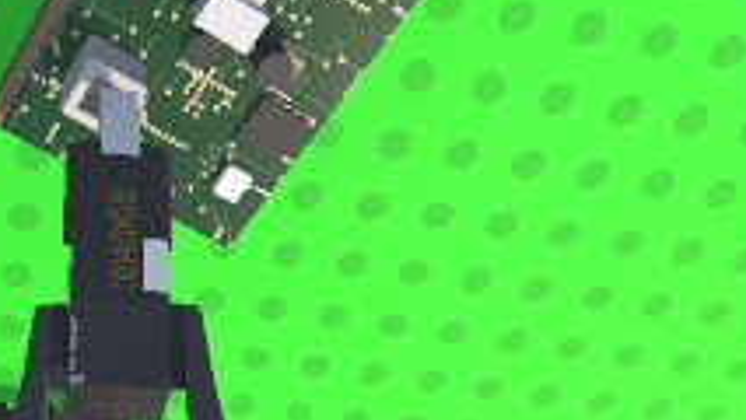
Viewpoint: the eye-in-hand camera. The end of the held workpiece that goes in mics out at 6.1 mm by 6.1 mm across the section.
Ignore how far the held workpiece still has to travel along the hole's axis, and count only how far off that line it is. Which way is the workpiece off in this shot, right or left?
It's off to the right.
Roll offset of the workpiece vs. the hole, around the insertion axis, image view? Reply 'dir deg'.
ccw 24
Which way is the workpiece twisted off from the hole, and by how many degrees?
Counterclockwise, 24°
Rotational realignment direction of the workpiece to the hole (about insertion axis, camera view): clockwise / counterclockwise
clockwise
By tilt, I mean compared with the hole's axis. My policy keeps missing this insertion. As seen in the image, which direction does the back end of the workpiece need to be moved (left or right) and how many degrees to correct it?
Right, 2 degrees
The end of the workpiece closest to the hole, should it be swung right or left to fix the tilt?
It should be swung left.
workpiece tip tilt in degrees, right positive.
2
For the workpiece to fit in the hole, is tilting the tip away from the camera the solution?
Yes
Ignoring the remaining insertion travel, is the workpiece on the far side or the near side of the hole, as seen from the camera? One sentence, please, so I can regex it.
It is on the near side.
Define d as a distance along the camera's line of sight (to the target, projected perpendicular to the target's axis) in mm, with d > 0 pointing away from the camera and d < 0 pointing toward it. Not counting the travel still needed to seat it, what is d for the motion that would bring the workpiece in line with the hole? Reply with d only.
2.4
